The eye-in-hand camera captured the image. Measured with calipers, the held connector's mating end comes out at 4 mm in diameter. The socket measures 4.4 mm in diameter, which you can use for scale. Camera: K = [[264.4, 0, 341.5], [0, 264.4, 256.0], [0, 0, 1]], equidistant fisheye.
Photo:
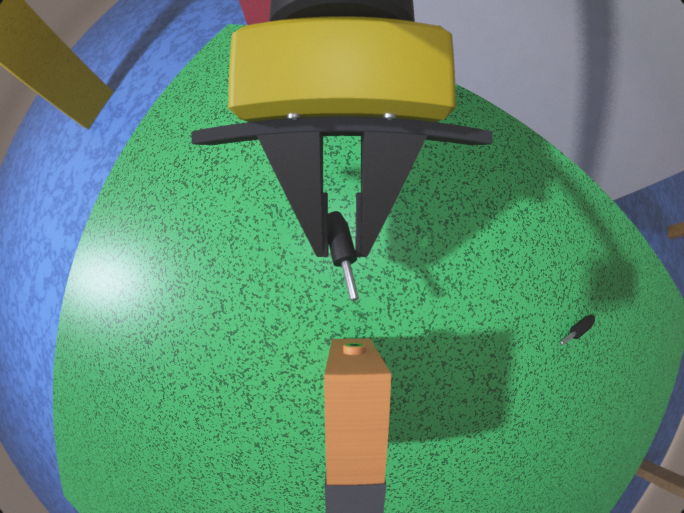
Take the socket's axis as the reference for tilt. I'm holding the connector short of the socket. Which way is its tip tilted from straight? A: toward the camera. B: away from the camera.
A
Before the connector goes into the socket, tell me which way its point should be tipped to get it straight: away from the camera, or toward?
Away
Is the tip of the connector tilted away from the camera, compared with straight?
No
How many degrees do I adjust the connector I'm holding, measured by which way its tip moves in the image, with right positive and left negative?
-13.2°
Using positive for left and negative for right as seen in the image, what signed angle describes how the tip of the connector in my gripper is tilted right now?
-13.2°
